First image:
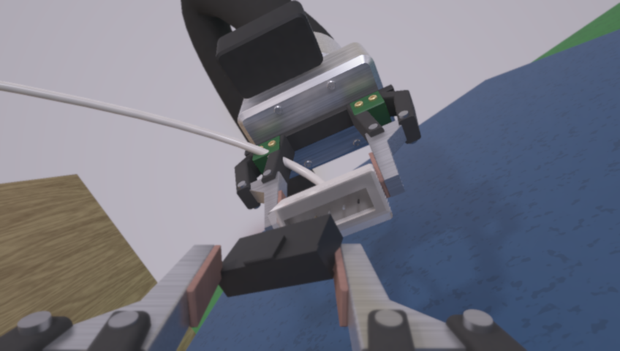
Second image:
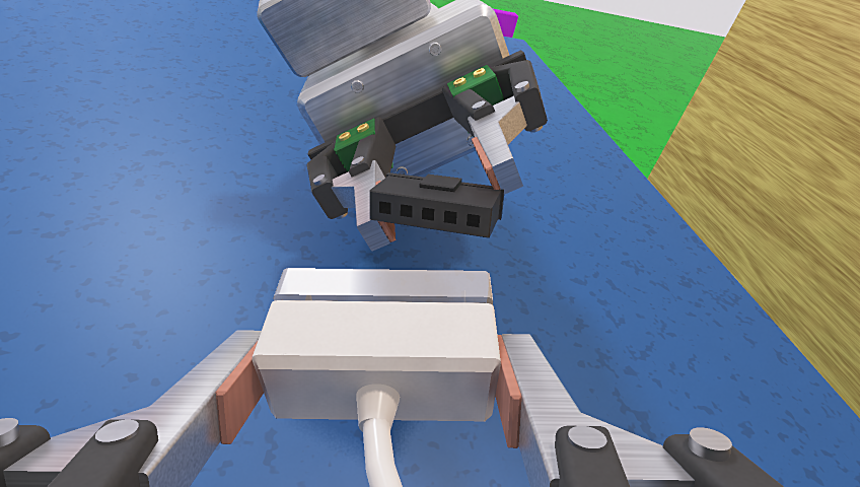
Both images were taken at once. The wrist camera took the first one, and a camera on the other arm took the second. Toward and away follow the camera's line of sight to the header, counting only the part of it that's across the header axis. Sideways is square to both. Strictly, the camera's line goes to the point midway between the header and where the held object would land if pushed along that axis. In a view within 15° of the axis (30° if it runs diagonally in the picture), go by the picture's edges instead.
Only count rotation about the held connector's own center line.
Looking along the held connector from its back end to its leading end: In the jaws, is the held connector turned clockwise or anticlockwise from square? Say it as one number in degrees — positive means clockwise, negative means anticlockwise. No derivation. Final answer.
-28
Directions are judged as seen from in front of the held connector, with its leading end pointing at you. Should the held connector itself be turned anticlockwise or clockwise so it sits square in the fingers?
anticlockwise
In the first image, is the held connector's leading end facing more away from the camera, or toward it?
away
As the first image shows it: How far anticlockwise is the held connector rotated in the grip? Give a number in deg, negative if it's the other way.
28
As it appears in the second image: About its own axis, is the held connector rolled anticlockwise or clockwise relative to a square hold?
clockwise
